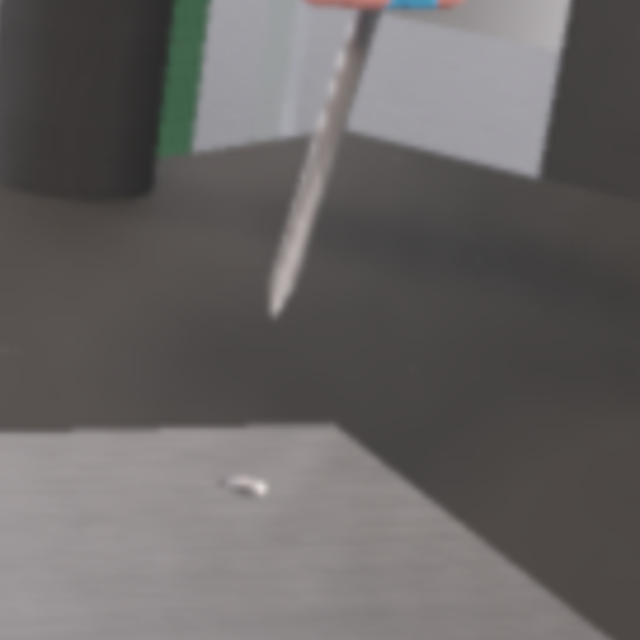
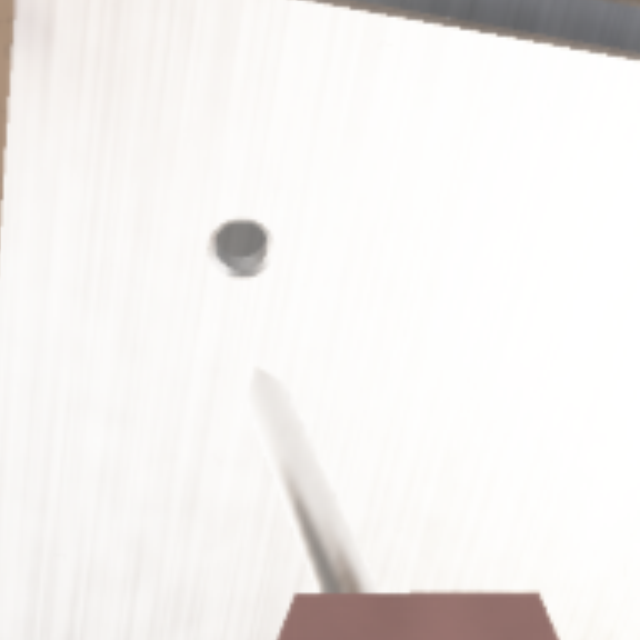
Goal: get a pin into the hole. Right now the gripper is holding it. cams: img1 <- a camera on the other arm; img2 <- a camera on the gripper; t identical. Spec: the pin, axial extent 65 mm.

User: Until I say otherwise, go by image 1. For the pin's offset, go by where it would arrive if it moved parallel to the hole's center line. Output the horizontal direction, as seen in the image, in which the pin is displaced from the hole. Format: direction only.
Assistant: right
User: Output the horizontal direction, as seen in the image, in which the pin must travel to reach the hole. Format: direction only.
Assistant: left
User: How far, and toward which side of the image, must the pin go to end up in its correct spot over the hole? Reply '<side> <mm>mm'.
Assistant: left 0.8mm
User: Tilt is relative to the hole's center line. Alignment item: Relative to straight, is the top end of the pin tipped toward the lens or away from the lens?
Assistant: The top end is tipped 3° toward the lens.
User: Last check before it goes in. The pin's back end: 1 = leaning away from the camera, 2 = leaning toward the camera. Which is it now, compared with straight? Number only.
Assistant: 2
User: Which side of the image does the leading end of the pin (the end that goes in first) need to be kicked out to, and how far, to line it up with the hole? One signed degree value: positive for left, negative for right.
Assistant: -9°
